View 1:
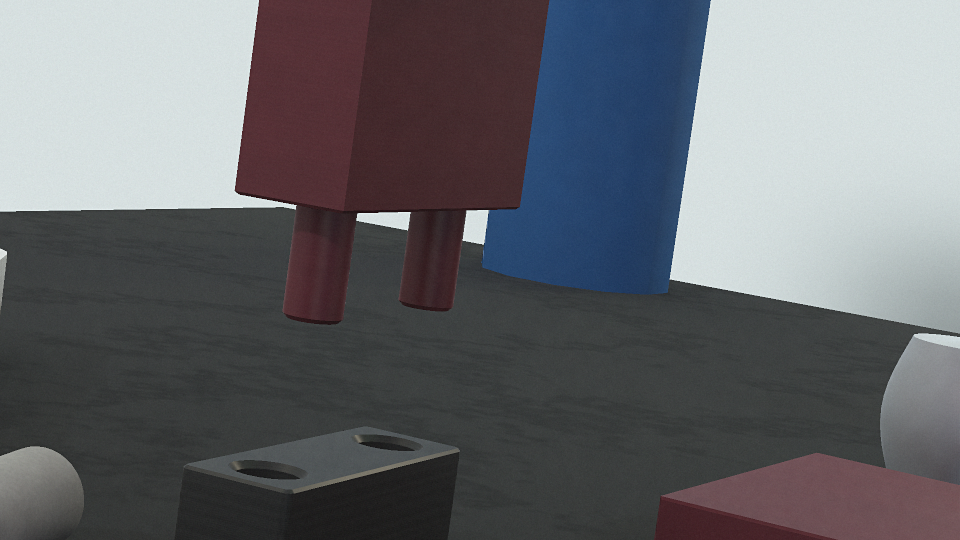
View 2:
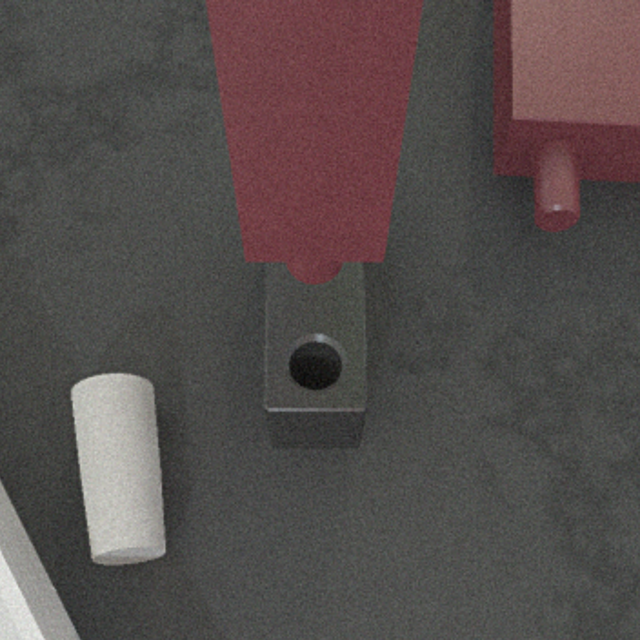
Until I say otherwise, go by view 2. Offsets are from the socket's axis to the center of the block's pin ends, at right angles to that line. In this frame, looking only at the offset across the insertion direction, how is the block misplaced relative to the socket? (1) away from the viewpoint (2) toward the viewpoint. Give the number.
1

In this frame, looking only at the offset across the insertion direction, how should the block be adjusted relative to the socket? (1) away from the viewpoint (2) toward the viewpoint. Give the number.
2
